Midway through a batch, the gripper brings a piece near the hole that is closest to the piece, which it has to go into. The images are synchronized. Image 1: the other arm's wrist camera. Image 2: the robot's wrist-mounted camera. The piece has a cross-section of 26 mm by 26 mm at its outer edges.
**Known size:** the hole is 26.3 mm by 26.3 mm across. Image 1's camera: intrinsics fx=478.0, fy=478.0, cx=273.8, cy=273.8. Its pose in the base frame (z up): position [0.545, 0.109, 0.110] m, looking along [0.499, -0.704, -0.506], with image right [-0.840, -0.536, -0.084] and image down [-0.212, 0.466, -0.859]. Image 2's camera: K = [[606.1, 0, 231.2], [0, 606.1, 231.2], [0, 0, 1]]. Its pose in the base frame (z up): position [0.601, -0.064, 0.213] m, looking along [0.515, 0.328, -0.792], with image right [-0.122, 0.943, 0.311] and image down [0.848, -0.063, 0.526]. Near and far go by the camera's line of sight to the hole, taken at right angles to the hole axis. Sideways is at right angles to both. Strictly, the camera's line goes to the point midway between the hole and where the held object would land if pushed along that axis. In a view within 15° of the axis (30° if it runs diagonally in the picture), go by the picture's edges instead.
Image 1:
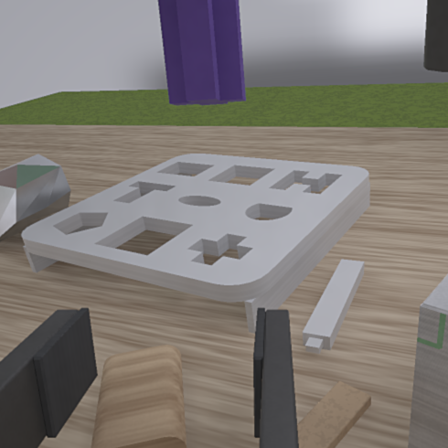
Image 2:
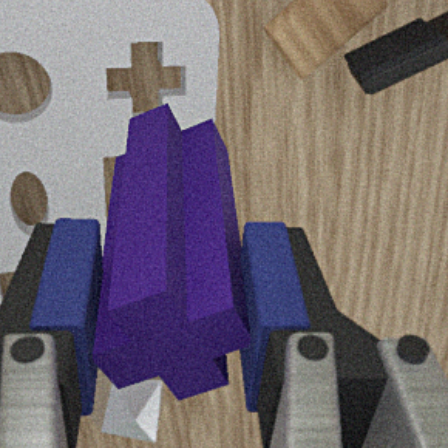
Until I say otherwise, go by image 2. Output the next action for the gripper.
Tilt the piece's tail end 14° right, pivoting on its leading end. Turn it 27° clockwise, as seen from its tail end. Move the piece 4.0 mm right and 3.6 mm away from the camera. Then push it straight in.
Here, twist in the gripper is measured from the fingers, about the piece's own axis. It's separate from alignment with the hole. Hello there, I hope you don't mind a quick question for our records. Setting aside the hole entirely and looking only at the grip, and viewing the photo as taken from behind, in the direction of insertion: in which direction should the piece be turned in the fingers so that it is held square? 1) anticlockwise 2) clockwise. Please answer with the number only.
2
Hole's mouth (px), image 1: (219, 248)
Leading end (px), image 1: (208, 102)
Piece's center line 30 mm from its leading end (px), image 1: (200, 9)
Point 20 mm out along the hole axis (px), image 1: (212, 203)
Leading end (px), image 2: (172, 154)
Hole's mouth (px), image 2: (147, 82)
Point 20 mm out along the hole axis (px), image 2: (160, 104)
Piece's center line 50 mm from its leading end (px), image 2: (172, 294)
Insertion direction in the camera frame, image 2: [-0.31, -0.53, 0.79]
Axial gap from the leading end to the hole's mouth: 57.0 mm
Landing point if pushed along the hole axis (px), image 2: (131, 79)
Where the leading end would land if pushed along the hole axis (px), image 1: (229, 243)
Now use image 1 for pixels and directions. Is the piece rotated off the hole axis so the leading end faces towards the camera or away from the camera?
Towards
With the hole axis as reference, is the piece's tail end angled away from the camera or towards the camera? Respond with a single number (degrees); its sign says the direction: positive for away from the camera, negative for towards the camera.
14
